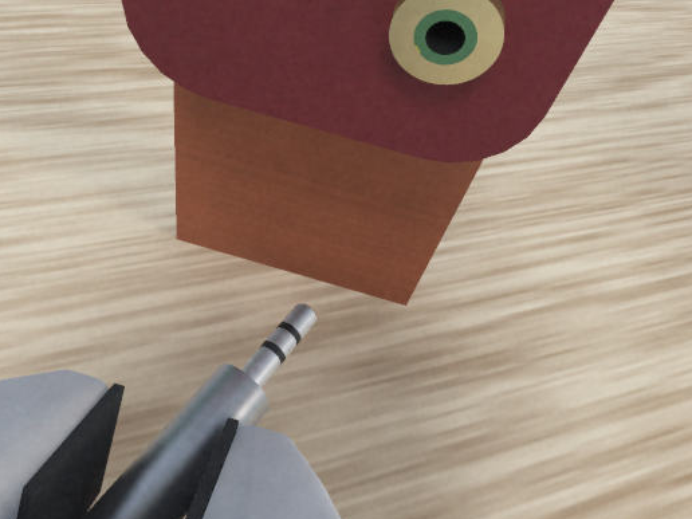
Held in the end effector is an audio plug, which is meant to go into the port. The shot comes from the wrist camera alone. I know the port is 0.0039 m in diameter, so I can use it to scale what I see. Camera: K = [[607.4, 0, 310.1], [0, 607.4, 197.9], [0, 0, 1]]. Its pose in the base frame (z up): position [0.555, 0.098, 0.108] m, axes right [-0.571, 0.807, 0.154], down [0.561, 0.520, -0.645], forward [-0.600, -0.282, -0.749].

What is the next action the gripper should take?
Swing the audio plug's rear end 21° to the right and 2° away from the viewer, pivoting on its tip. Move the audio plug 8 mm to the right and 39 mm toward the viewer. Then guide it straight in.
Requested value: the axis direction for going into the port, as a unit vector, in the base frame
[-0.93, -0.37, 0.00]
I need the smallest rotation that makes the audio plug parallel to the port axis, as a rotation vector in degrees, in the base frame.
[0, 1, 21]
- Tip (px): [308, 310]
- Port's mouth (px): [445, 38]
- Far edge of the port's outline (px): [440, 54]
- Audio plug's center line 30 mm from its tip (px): [148, 500]
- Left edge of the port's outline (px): [425, 34]
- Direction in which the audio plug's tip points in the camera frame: [0.56, -0.56, 0.61]
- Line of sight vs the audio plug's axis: 60°
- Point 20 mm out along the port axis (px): [423, 178]
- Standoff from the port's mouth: 10 mm
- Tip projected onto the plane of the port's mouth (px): [324, 253]
